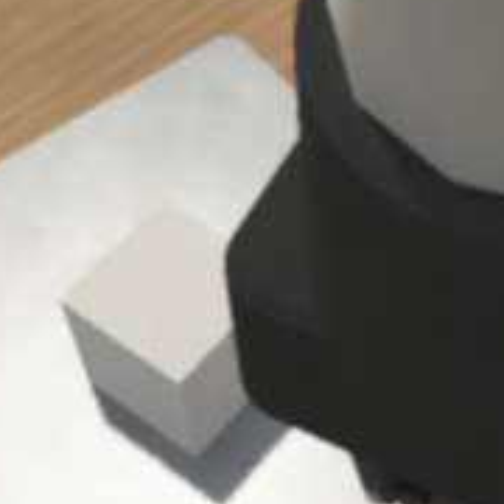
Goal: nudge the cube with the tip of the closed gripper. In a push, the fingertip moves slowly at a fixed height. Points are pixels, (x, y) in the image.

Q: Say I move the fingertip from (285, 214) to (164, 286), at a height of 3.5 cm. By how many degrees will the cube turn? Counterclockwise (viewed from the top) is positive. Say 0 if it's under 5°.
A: 20
